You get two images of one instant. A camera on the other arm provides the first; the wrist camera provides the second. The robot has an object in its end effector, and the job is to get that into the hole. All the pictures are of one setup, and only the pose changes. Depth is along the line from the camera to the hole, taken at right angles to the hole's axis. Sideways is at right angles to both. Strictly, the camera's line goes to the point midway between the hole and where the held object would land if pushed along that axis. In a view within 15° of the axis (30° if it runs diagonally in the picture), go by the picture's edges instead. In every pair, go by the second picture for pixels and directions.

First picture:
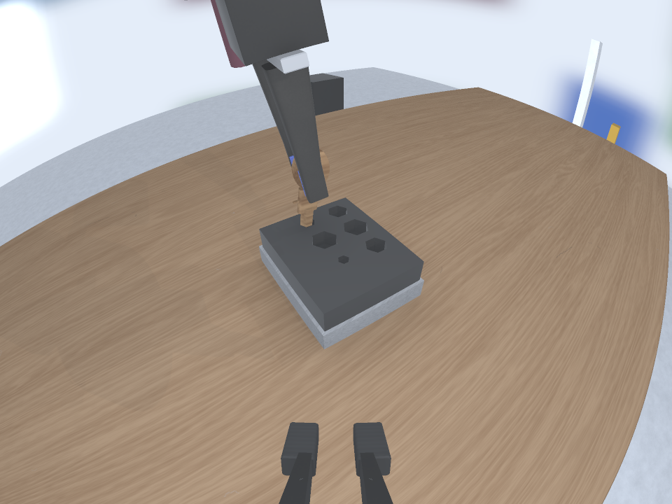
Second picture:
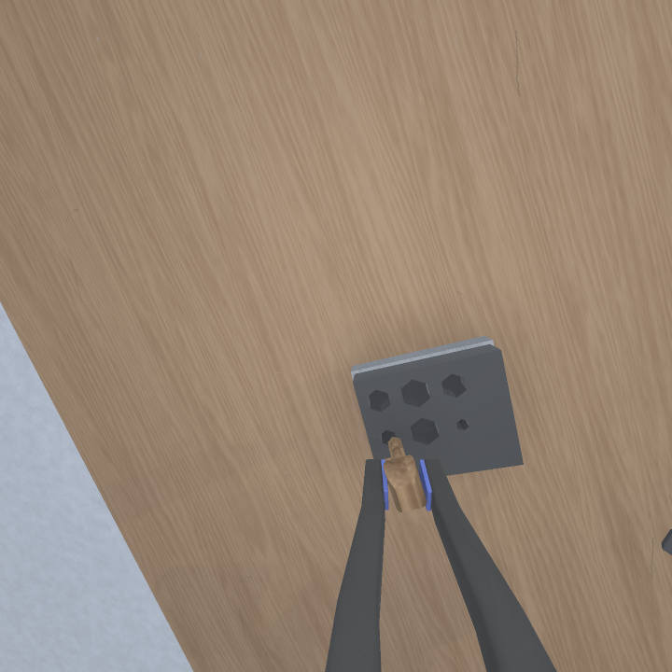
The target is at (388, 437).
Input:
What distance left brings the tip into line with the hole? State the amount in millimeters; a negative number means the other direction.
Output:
4

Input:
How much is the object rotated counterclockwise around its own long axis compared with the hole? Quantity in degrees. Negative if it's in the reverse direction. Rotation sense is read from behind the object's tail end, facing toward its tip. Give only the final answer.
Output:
3

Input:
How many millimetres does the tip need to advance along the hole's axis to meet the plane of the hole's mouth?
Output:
3 mm

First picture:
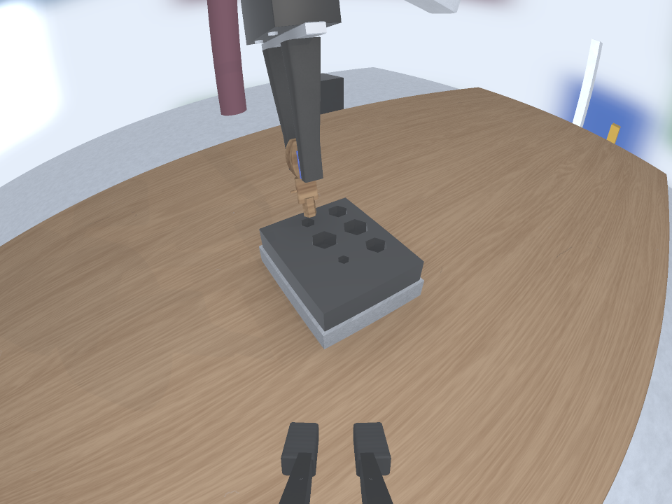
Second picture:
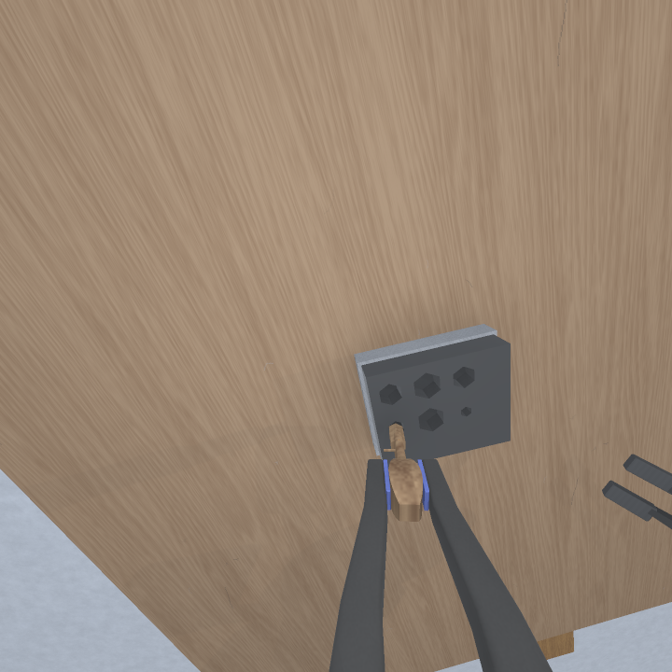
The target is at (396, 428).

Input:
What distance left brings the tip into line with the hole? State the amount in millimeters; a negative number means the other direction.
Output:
-1

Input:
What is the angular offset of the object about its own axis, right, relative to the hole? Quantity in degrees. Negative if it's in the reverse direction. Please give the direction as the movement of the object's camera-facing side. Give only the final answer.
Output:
7

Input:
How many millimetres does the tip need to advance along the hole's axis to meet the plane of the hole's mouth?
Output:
4 mm

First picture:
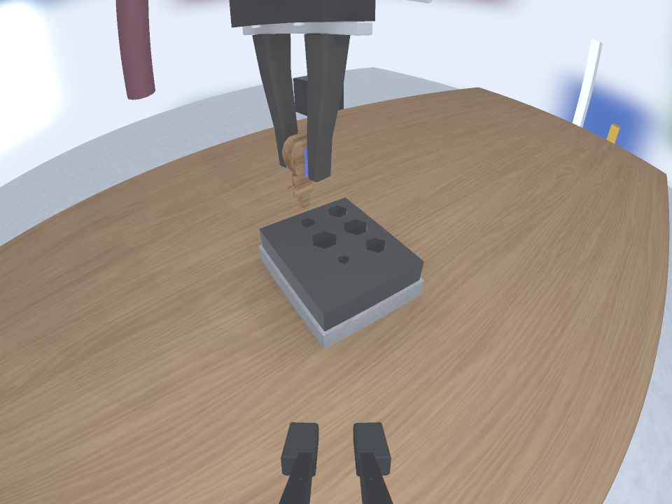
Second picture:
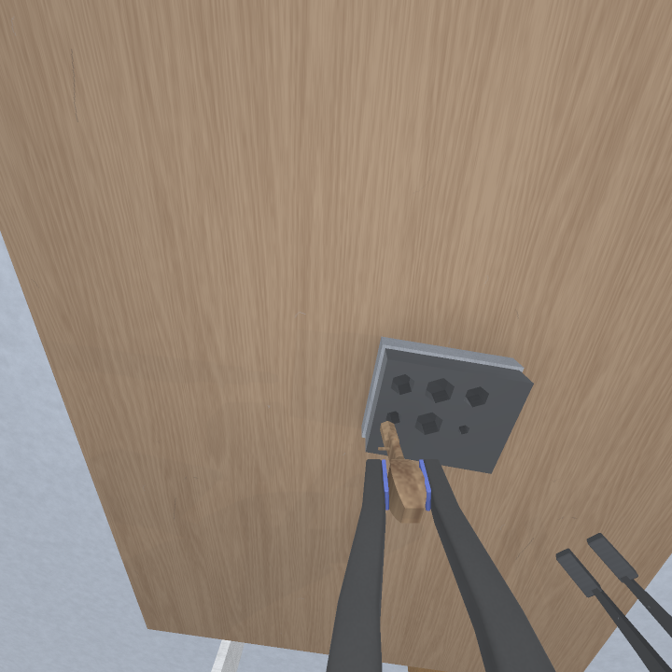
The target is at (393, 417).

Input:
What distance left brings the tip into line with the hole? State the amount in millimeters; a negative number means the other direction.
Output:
-5

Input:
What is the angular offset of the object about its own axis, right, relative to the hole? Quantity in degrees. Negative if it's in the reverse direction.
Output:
-4

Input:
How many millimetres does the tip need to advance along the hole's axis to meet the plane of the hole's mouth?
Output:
10 mm

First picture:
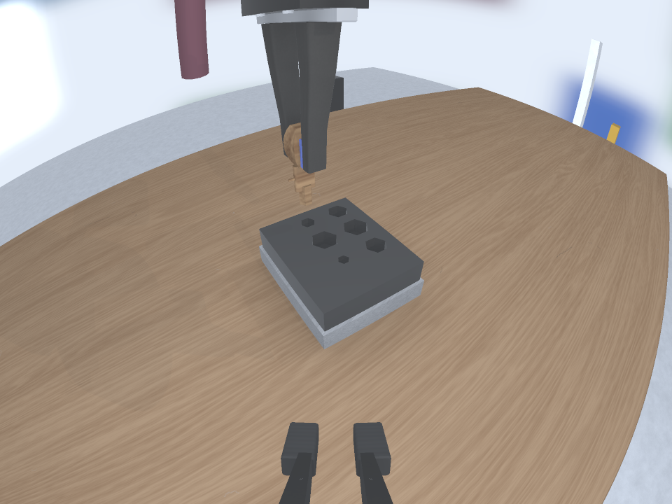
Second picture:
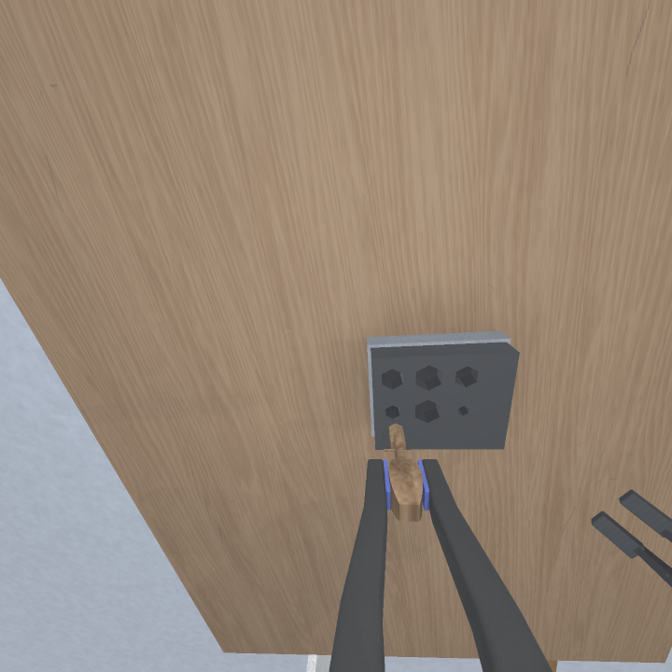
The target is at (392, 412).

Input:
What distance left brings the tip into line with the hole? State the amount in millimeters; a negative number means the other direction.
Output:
0

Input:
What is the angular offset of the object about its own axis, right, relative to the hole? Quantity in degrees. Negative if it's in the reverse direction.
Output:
0

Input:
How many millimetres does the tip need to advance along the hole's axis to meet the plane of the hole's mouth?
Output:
16 mm

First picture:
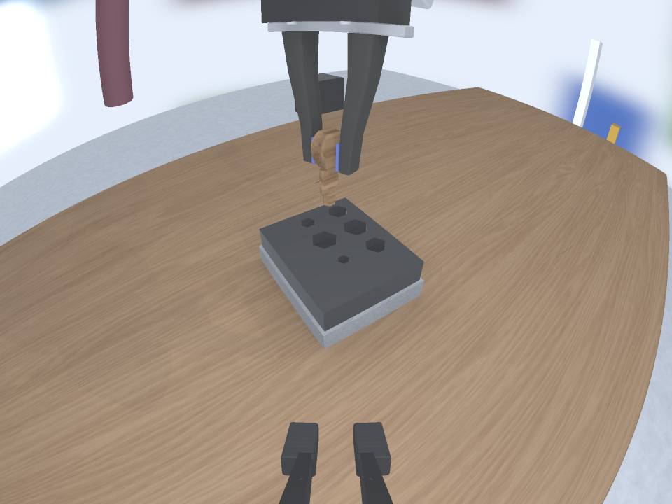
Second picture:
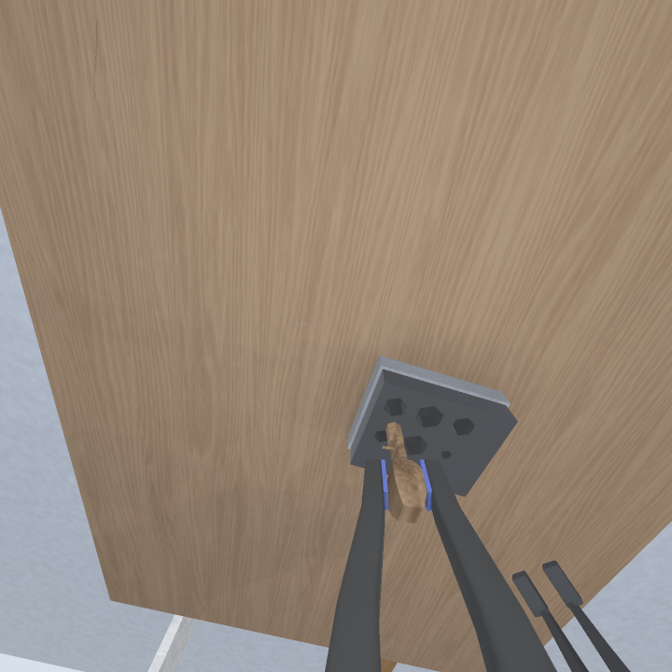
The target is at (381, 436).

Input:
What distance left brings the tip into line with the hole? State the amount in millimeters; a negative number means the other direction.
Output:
7

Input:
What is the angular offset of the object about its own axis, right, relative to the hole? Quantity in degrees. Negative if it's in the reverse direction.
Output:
-7

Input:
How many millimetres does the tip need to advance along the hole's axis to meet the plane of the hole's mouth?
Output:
10 mm

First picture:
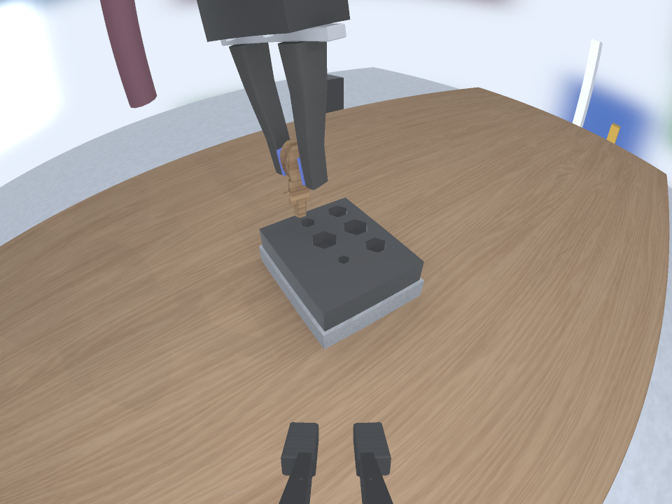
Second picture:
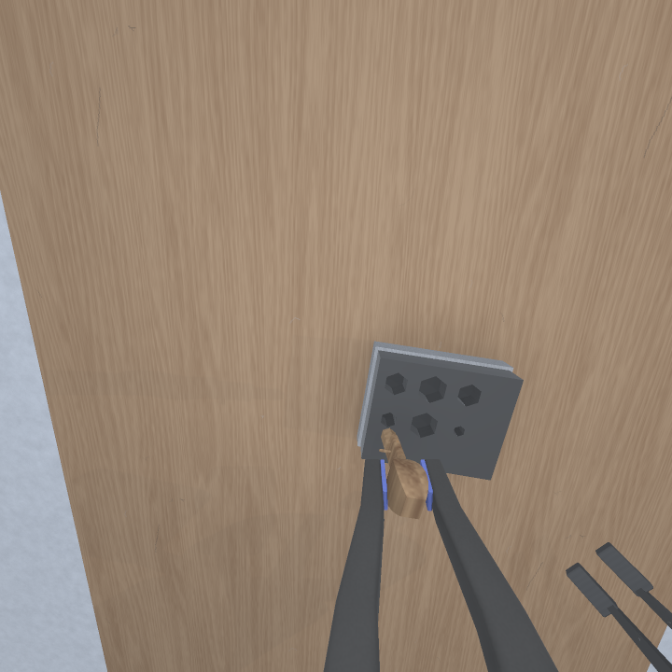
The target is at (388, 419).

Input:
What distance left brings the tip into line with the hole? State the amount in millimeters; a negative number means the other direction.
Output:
-2

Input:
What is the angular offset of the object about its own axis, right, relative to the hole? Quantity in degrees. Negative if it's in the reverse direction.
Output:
4

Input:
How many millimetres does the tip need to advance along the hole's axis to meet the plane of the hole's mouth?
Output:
8 mm
